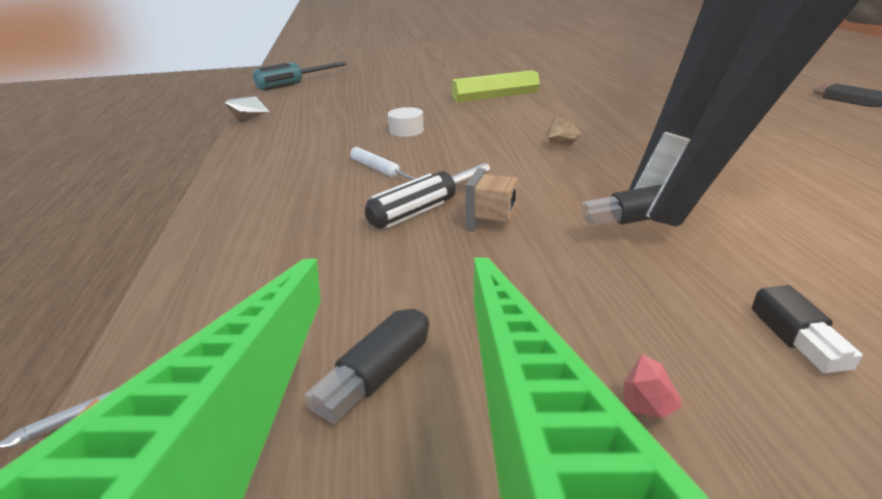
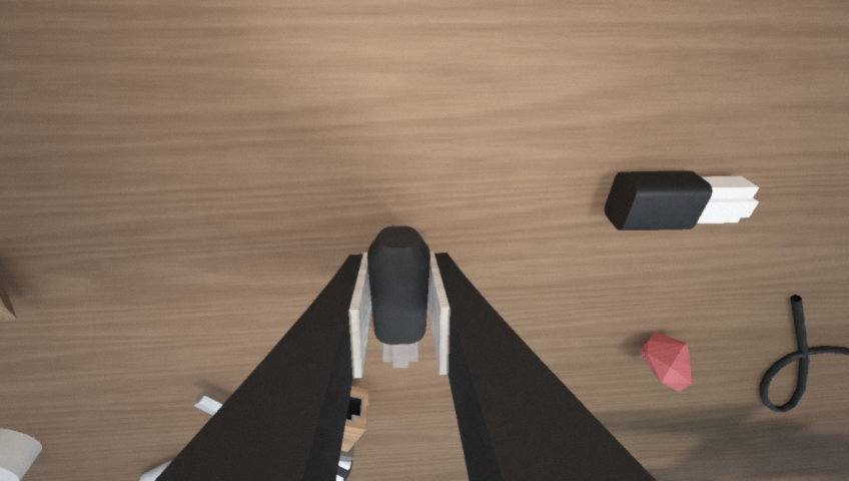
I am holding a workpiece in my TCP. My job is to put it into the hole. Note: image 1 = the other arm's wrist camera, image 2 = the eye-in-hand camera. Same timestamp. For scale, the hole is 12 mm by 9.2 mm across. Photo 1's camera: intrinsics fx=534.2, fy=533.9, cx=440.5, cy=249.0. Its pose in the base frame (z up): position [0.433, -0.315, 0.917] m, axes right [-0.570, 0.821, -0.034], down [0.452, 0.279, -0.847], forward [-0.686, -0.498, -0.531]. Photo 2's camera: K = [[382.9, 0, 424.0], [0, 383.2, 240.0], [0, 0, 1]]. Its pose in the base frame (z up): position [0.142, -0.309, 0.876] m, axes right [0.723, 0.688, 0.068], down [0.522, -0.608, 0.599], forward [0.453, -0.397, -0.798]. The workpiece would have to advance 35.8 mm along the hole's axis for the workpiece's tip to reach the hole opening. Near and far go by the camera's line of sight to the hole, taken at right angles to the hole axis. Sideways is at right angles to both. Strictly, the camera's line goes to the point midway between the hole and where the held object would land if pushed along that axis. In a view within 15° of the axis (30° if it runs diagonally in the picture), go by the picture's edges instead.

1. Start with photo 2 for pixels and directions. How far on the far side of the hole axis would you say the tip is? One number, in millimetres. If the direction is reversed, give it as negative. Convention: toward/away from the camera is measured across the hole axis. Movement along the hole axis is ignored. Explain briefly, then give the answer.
Photo 2: tip at [400, 353], hole at [346, 404]
Photo 1: tip at [585, 214], hole at [513, 199]
Let g be the gap along the axis, d the offset away from photo 2's camera, and s the offset to the right in photo 2
s ≈ 4.7 mm
In photo 2 it looks 22.5 mm out along the axis: 0.57 g + 0.82 d - 0.02 s = 22.5
In photo 1 it looks 34.4 mm out along the axis: 0.98 g - 0.01 d - 0.18 s = 34.4
Solving: g = 36.0 mm, d = 2.5 mm
=> 2.5
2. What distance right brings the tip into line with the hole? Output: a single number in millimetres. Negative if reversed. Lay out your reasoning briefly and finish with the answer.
Tip at [400, 353], hole at [346, 404]
Gap along the axis ≈ 35.8 mm
Pushed straight in, it lands at [359, 407]
Its miss has a component of 12.5 px right
Scale that way ≈ 2.64 px/mm
Offset = 12.5 / 2.64 = 4.7 mm
=> -4.7
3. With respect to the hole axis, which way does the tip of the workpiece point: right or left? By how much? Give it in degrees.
20° right
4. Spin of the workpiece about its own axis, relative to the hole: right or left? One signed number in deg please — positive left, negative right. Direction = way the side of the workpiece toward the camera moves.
-1
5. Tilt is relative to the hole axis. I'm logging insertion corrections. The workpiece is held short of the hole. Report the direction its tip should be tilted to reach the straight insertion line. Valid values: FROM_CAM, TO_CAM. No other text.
TO_CAM
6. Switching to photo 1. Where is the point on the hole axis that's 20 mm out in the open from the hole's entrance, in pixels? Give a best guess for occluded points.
[553, 204]
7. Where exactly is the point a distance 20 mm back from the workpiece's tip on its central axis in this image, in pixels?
[626, 206]
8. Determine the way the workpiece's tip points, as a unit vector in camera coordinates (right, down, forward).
[-0.98, 0.18, -0.04]
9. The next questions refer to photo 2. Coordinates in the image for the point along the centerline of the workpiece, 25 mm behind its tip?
[399, 306]
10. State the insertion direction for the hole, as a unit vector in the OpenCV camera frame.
[-0.47, 0.73, 0.50]
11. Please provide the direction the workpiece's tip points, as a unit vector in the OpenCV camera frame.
[-0.03, 0.74, 0.67]
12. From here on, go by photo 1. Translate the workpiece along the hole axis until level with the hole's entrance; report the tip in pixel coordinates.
[510, 204]
